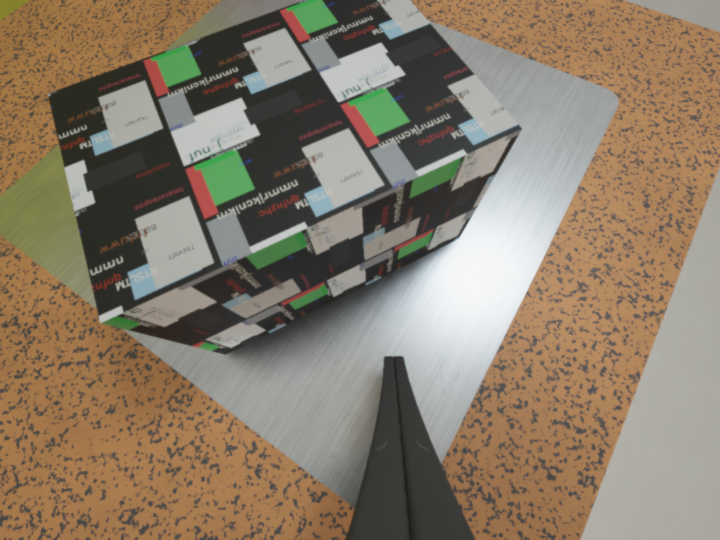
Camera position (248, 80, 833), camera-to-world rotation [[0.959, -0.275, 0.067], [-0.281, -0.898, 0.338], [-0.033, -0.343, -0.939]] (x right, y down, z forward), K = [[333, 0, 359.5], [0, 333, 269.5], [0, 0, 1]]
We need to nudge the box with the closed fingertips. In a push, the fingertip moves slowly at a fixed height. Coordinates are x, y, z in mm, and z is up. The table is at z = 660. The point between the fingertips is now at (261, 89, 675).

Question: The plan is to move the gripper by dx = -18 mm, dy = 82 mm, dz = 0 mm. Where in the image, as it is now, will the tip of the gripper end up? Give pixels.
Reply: (313, 222)

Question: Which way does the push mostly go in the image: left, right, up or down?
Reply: up

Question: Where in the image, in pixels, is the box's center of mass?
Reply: (297, 181)

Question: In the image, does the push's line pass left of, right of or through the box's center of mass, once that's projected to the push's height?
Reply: Through it

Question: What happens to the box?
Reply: It slides along with almost no turn.

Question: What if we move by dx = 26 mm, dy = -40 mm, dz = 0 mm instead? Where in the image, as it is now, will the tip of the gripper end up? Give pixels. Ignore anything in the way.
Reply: (481, 439)

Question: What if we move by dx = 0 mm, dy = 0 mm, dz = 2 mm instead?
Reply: (393, 362)

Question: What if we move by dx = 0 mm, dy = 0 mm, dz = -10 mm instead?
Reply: (392, 364)

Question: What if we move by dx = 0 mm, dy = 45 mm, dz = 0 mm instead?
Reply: (365, 274)

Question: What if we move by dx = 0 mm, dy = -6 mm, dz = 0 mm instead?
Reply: (397, 376)

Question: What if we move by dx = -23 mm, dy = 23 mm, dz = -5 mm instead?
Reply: (333, 330)
